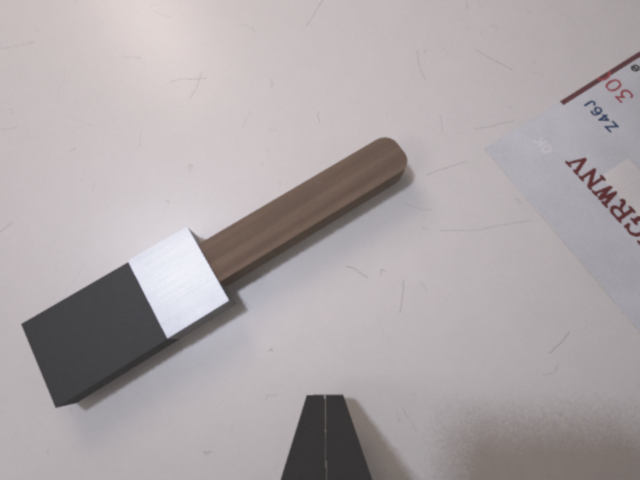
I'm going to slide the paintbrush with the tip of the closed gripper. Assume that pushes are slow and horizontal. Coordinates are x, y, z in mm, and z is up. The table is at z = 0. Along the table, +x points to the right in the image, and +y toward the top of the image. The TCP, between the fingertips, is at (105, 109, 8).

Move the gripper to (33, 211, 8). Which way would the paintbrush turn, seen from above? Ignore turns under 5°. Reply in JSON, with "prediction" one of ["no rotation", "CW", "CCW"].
{"prediction": "CCW"}

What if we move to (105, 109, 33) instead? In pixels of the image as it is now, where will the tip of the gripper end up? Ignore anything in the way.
(325, 414)

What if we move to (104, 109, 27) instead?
(322, 411)

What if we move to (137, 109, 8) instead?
(414, 403)

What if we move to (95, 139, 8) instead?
(301, 320)

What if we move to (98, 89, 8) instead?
(307, 464)
